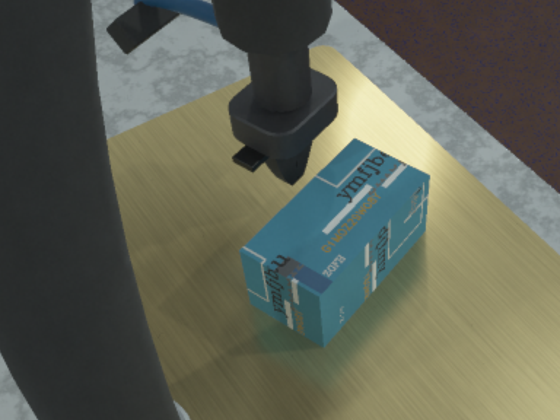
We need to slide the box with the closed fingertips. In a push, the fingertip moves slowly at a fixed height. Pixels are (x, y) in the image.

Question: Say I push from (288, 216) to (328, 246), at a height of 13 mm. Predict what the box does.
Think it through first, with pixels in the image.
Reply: In the image, it goes mostly right.
The center of mass is at (339, 240). Projected to the push's height, it's at (340, 255).
The push's line passes through the center of mass.
Pushing right, through the center of mass, slides it with almost no turn.
Answer: It slides along with almost no turn.
